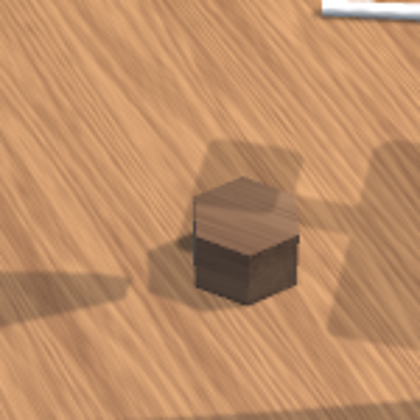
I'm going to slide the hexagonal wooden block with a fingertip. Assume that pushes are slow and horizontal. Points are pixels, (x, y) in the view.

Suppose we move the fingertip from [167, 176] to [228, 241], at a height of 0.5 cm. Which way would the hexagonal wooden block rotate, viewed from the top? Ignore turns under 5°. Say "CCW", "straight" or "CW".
straight
